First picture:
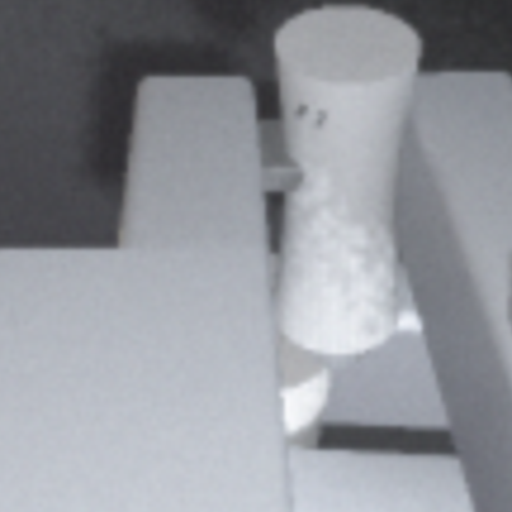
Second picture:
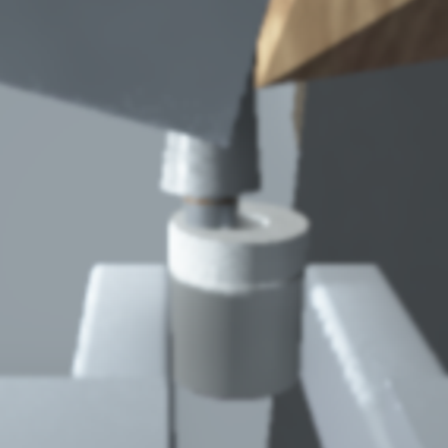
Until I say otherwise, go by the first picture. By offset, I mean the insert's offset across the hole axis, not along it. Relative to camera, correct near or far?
Far
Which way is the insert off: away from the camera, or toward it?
toward
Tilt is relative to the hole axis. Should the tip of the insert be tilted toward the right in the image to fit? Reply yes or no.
no
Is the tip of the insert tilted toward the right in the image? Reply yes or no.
yes
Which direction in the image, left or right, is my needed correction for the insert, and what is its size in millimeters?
Left, 9 mm
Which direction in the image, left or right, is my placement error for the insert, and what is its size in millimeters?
Right, 9 mm
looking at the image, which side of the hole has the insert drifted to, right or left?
right
